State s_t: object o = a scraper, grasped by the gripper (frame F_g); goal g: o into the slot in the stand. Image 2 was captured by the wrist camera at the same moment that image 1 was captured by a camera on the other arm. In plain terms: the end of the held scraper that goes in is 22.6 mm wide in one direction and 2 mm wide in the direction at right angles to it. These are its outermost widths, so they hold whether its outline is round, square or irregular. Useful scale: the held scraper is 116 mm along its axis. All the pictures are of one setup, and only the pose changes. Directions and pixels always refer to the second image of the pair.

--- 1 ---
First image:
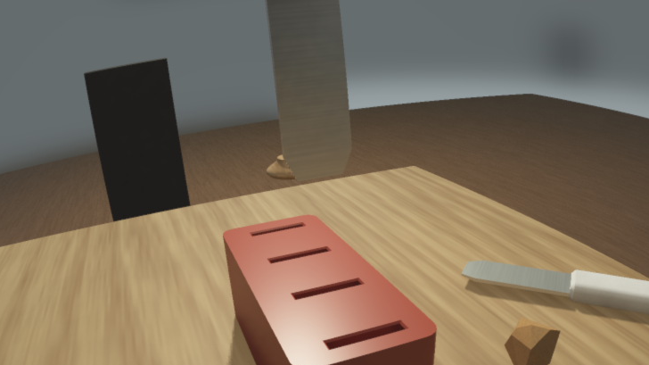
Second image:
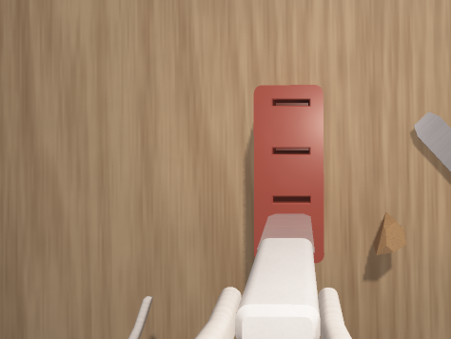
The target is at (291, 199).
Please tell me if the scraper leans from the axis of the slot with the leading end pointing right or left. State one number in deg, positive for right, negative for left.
0
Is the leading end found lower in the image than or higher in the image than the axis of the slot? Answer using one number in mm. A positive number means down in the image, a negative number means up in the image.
0
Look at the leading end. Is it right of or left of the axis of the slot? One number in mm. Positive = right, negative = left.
0
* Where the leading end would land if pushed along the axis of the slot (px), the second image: (291, 199)

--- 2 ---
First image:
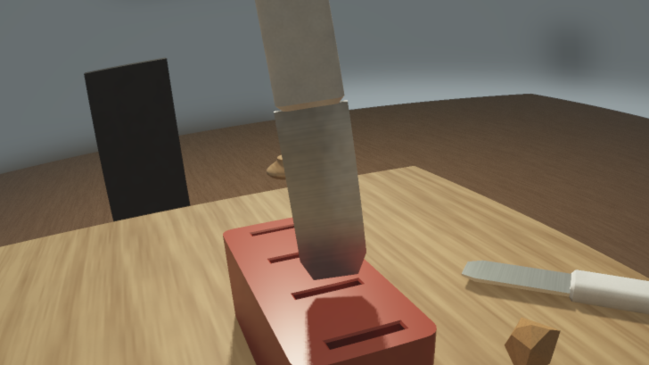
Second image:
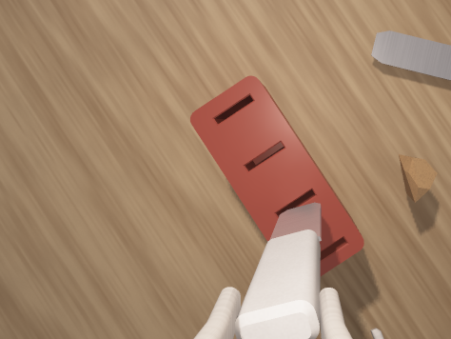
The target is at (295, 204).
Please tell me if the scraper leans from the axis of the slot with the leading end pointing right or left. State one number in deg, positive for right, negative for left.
3
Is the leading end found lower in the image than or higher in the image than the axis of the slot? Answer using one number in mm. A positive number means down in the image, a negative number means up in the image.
0
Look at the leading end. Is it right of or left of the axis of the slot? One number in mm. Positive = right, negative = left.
3
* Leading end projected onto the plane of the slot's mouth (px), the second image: (301, 204)

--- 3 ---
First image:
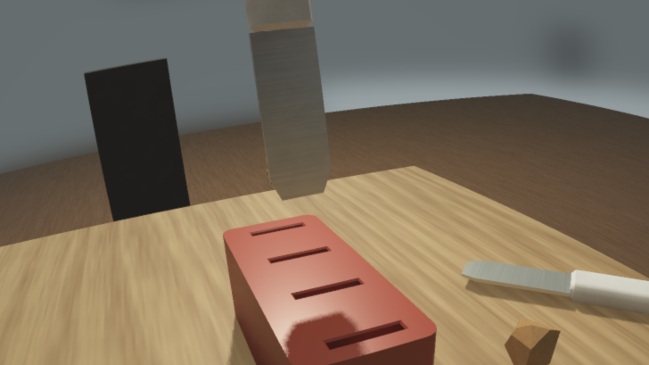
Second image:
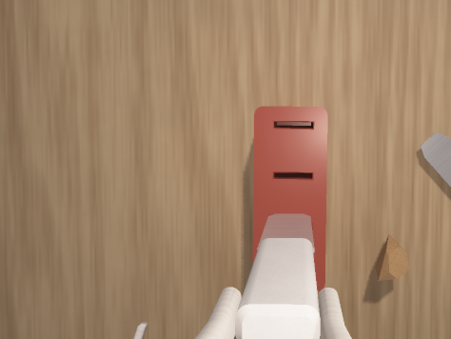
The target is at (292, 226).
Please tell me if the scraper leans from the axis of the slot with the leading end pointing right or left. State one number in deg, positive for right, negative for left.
1
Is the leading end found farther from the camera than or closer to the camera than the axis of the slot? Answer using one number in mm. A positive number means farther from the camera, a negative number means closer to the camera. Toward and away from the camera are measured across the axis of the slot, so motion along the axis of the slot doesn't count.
-16
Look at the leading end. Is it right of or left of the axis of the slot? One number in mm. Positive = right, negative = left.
-2
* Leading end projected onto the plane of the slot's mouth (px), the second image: (290, 201)

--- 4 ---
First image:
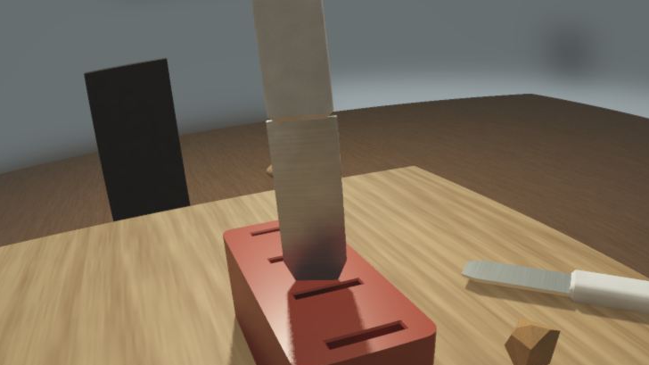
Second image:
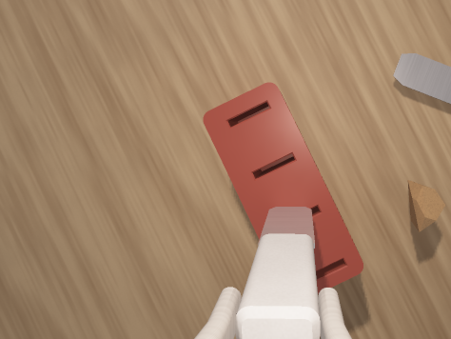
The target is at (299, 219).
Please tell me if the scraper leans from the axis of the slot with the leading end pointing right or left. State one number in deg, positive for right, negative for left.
0
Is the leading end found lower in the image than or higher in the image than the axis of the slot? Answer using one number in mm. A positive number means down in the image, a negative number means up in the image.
-7
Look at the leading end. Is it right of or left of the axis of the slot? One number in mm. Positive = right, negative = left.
-5
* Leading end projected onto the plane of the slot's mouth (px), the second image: (290, 207)

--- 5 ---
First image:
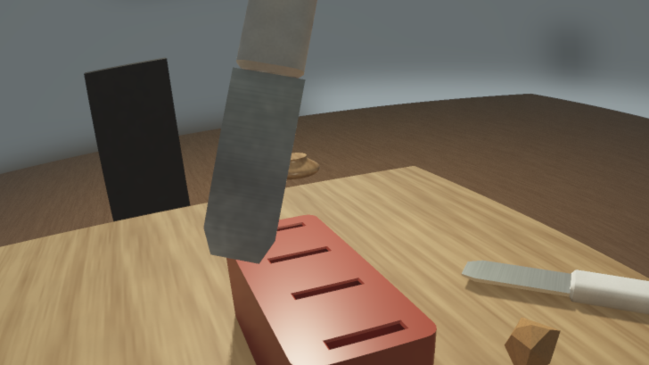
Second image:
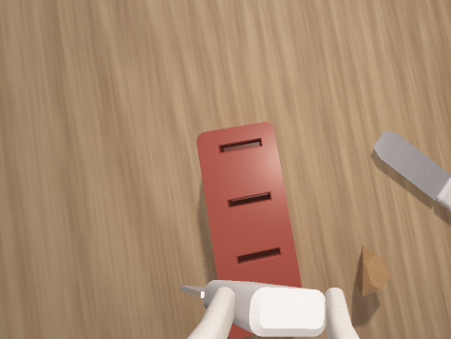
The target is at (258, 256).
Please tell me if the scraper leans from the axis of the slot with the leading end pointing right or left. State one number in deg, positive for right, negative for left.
-18
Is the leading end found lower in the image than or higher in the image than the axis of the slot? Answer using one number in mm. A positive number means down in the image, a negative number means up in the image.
10
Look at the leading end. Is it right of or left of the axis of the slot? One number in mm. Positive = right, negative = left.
-30
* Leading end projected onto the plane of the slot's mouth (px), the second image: (205, 276)
